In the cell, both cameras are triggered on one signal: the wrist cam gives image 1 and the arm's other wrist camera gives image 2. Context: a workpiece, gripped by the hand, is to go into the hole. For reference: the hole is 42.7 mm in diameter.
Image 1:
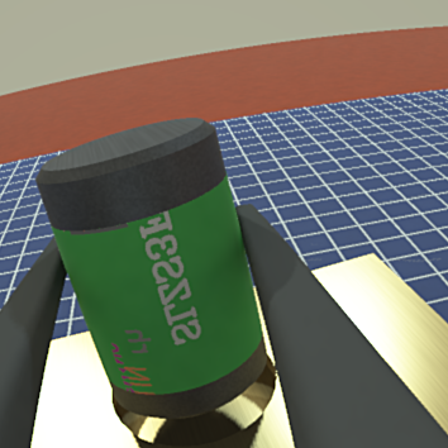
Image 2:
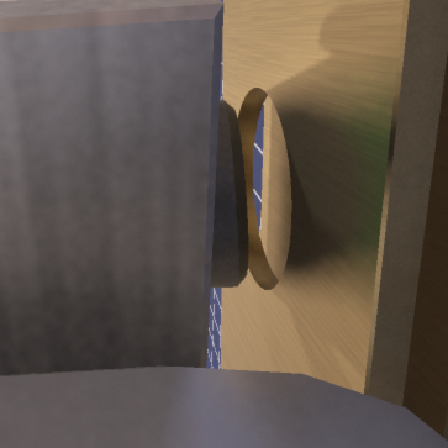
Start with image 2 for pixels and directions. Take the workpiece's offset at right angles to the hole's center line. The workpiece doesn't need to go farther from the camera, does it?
Yes, it does.
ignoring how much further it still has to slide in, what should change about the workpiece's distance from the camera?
make it farther
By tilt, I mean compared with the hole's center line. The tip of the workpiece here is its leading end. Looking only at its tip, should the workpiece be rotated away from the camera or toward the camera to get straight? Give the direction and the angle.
Away from the camera, 10°
